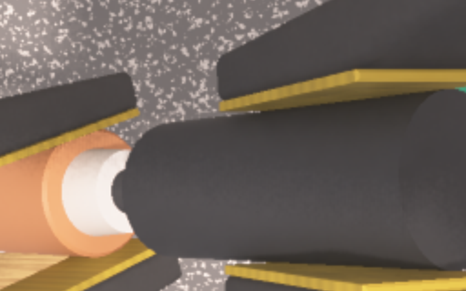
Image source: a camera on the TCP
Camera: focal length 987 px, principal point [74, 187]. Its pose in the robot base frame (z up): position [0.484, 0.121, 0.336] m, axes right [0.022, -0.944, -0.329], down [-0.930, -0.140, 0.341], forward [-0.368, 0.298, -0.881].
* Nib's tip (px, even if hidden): [151, 190]
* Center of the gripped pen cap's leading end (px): [173, 189]
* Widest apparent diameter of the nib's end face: 28 px
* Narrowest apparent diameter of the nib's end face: 22 px
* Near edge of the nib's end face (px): [140, 190]
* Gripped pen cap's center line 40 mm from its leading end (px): [424, 180]
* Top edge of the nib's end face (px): [150, 176]
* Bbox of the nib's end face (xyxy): [140, 176, 162, 204]
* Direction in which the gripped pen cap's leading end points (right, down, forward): [-0.58, 0.03, 0.82]
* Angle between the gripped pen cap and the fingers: 20°
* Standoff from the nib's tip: 8.6 mm
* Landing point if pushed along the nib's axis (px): [134, 191]
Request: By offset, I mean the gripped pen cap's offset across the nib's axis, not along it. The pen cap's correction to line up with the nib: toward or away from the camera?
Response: Away
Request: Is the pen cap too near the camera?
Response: Yes
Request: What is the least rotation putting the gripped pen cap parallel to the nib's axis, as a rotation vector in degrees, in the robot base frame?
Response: [0, 0, 0]
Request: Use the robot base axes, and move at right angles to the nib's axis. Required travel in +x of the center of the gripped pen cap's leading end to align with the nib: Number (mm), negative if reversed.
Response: -0.5
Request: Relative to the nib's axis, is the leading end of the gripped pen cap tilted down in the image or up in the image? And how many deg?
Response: 0°
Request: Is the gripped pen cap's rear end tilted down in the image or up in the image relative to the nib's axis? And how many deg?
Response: 0°
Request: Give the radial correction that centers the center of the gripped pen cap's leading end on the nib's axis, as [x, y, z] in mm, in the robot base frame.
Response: [-0.5, -1.9, -2.5]
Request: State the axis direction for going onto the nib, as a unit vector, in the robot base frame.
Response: [-0.34, 0.79, -0.52]
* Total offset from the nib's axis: 3.1 mm
